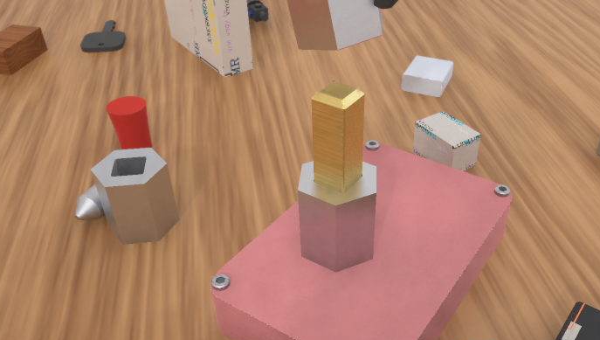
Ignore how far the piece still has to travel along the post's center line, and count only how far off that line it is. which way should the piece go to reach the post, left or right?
left
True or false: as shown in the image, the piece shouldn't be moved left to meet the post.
False
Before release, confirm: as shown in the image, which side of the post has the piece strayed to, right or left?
Right
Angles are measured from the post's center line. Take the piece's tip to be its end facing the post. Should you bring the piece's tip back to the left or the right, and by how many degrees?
The left, 11°
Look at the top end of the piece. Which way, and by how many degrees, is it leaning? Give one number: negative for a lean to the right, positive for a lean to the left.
+11°
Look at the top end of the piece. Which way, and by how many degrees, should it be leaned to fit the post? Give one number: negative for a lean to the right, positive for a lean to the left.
-11°
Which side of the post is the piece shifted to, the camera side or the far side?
The far side, 16.4 mm.
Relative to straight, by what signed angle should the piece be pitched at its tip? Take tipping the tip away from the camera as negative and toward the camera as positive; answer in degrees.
-7°
